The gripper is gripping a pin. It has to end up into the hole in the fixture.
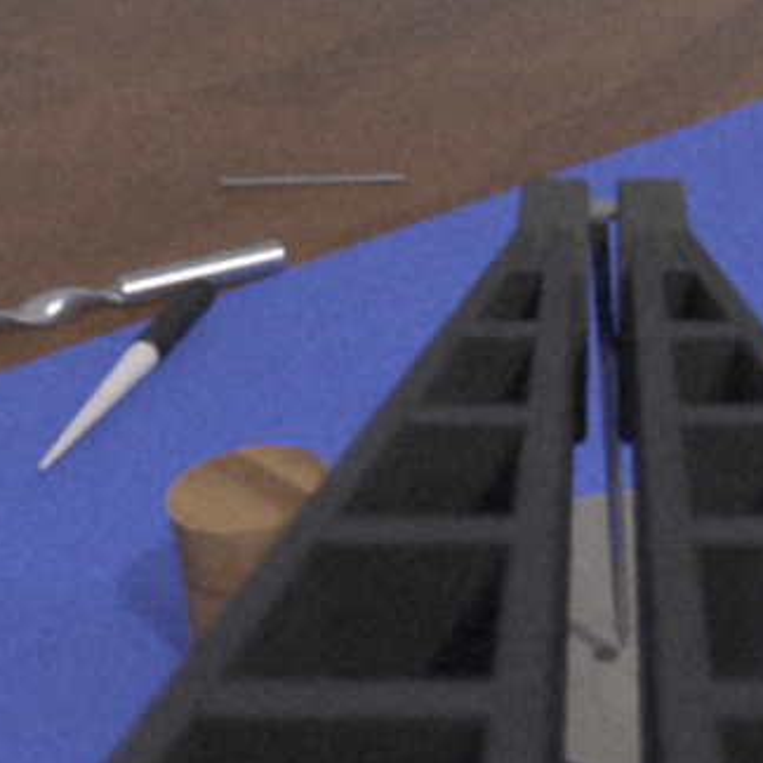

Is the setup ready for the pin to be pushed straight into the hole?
Not yet. Move the pin 2 mm to the left and 2 mm further from the camera. Then guide it straight in.
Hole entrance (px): [604, 654]
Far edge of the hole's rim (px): [604, 645]
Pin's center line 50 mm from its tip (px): [602, 277]
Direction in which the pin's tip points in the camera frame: [0.05, 0.92, 0.40]
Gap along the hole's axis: 2 mm
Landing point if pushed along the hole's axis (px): [624, 661]
